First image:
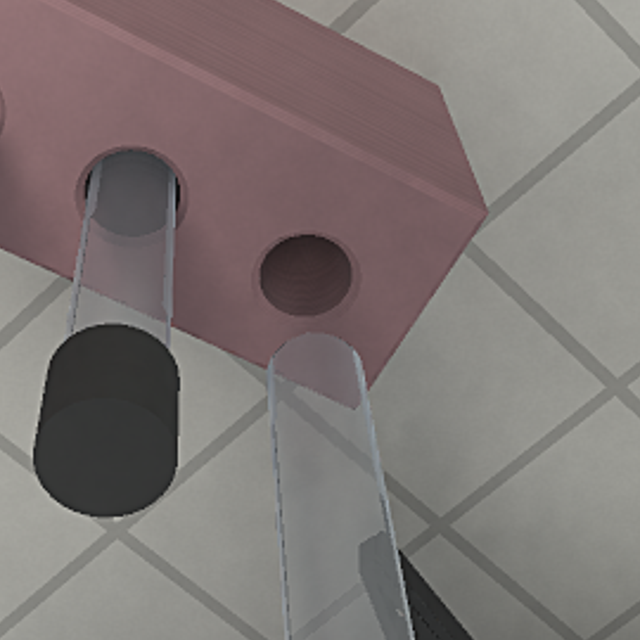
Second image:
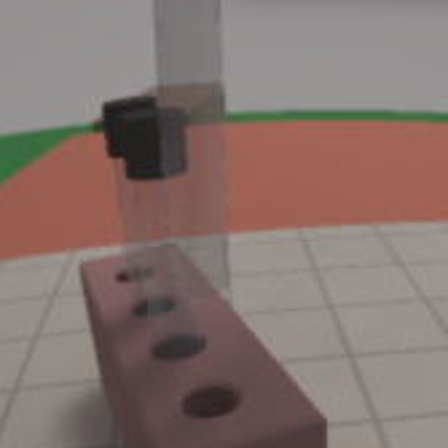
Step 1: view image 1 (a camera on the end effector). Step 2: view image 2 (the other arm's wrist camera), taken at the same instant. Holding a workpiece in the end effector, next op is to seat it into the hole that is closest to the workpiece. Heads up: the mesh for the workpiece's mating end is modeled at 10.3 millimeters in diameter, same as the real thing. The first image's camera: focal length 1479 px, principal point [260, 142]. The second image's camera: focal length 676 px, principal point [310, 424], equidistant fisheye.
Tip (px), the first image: [314, 371]
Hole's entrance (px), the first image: [306, 280]
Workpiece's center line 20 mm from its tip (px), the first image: [328, 479]
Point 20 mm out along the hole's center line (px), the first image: [317, 370]
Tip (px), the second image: [201, 287]
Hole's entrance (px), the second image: [209, 398]
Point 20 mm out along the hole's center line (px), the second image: [199, 304]
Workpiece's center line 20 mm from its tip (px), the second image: [194, 177]
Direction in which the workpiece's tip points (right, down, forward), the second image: [-0.01, 0.83, 0.56]
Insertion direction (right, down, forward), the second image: [0.02, 0.81, 0.59]
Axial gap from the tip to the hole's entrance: 22.6 mm
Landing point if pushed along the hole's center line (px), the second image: [212, 393]
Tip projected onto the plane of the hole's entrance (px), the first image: [301, 269]

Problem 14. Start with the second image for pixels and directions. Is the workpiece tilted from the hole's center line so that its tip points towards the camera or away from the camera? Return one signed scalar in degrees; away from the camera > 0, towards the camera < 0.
-2

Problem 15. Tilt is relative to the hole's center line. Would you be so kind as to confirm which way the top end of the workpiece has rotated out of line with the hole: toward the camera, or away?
Away

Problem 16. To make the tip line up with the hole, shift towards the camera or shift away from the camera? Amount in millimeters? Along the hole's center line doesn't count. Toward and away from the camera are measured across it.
1.5 mm towards

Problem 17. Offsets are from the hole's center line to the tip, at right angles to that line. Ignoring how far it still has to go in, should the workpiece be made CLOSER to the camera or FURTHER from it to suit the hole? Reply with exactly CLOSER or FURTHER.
CLOSER

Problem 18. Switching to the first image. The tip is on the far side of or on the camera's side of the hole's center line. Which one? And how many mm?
1.6 mm to the camera's side
